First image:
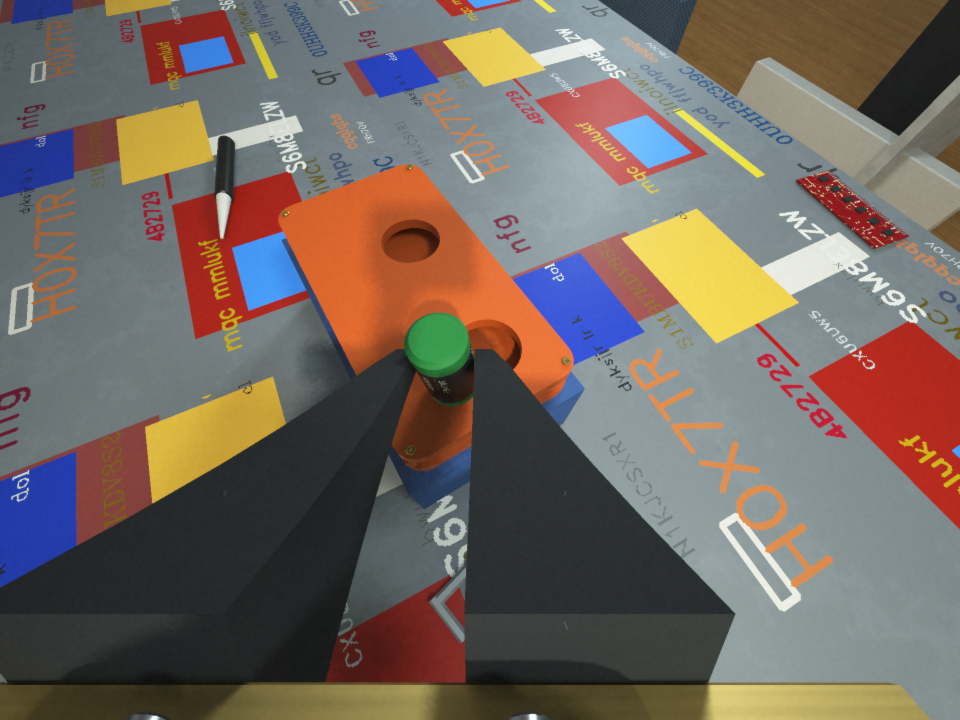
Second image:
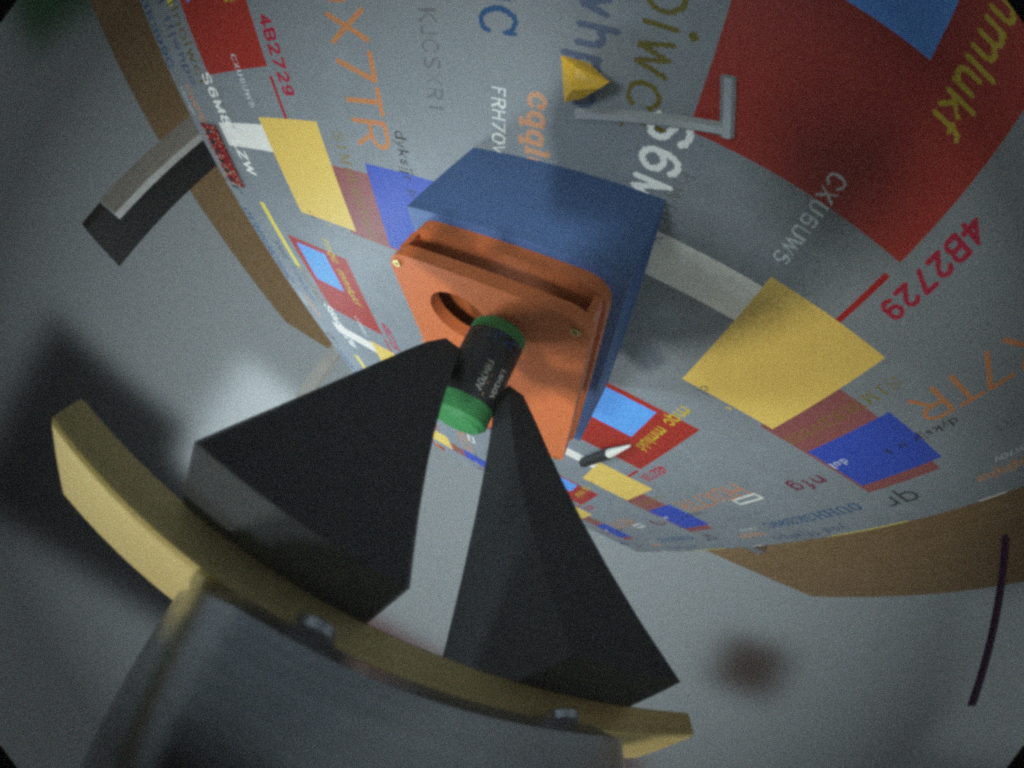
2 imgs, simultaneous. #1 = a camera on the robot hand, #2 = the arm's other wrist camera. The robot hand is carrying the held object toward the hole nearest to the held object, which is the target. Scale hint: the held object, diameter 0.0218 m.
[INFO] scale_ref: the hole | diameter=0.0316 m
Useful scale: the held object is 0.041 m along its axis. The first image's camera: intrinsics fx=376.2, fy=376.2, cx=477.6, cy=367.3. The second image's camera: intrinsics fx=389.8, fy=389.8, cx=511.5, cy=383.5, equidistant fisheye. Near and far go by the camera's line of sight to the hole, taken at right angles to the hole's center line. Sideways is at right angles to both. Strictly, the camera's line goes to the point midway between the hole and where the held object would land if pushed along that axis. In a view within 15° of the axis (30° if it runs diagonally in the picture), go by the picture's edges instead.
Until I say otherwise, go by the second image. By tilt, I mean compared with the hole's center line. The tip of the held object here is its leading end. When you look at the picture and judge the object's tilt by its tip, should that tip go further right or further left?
The tip should go further right.

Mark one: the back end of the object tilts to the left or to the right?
right

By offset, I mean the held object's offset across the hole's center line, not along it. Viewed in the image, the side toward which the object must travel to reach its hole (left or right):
Left

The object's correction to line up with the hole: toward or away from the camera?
Away

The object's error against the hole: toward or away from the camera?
Toward
